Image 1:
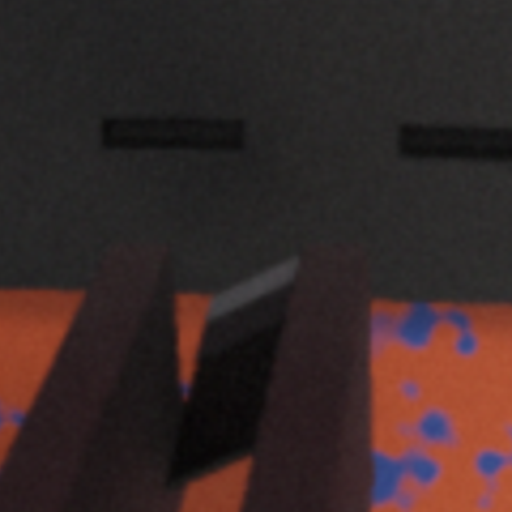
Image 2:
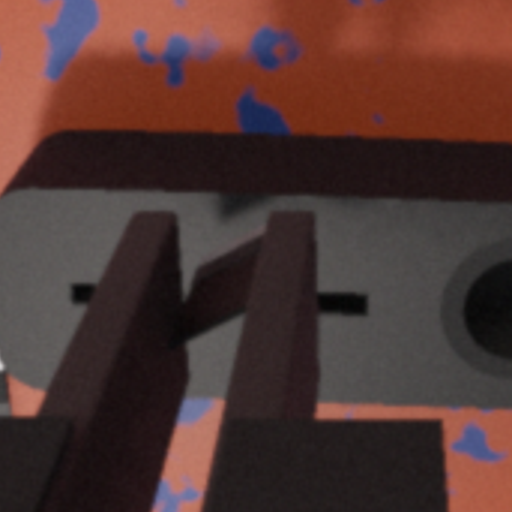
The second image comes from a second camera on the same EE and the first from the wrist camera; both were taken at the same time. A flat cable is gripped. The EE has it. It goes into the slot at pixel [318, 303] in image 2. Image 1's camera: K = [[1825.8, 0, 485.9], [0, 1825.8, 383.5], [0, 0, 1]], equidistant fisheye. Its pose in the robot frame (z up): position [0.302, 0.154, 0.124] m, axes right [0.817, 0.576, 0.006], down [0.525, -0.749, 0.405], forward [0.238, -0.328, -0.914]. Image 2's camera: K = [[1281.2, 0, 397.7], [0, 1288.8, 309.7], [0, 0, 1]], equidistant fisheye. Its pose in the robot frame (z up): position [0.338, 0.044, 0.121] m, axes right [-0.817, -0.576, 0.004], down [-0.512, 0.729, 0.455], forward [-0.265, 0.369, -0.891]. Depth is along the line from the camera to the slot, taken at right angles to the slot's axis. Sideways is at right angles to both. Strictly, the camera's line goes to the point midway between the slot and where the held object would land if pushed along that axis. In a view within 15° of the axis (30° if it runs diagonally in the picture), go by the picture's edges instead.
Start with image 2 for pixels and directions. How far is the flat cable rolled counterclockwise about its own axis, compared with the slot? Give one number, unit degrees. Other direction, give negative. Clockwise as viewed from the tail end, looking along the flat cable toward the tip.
30
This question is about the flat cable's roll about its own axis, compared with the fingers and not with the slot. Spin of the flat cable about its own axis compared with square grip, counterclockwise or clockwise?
Counterclockwise
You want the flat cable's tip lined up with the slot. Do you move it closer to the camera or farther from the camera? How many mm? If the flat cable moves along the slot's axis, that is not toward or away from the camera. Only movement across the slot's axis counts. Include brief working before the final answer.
Image 2: tip at (242, 241), slot at (318, 303)
Image 1: tip at (268, 278), slot at (171, 136)
Let g be the gap along the axis, d the offset away from image 2's camera, and s the offset to the right in image 2
s ≈ -10.0 mm
In image 2 it looks -6.0 mm out along the axis: 0.45 g + 0.89 d + 0.06 s = -6.0
In image 1 it looks 6.2 mm out along the axis: 0.32 g - 0.89 d + 0.32 s = 6.2
Solving: g = 5.2 mm, d = -8.7 mm
Final answer: Farther, 8.7 mm
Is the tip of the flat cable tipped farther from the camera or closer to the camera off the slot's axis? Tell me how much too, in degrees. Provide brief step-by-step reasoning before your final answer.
If it were straight, the flat cable would be seen about 25° from end-on
It's seen about 18° from end-on
Its tail end leans 25 - 18 = 7° closer to the camera, so its tip points farther from the camera
Final answer: Farther, 7°
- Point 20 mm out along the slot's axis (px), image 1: (128, 214)
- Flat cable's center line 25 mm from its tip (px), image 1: (230, 447)
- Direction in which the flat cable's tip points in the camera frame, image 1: [0.00, -0.51, 0.86]
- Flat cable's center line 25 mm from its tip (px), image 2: (216, 318)
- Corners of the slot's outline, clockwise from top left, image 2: (269, 292), (366, 295), (365, 314), (270, 310)
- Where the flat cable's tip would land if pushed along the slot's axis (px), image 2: (247, 223)
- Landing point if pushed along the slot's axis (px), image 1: (275, 256)
